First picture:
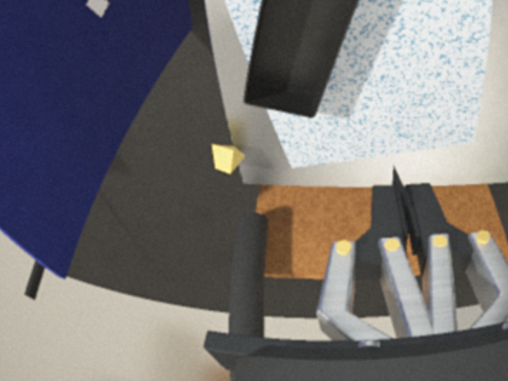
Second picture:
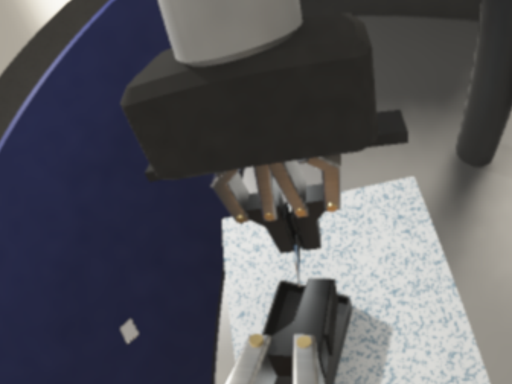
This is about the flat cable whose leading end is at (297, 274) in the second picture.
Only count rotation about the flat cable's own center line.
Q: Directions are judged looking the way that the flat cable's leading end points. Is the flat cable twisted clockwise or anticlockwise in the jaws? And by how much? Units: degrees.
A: Anticlockwise, 9°
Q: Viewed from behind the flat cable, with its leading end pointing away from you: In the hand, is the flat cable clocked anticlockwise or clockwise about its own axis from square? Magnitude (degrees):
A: Anticlockwise, 9°
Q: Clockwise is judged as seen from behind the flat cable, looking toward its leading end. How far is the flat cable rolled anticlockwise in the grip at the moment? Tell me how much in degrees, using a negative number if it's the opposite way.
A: +9
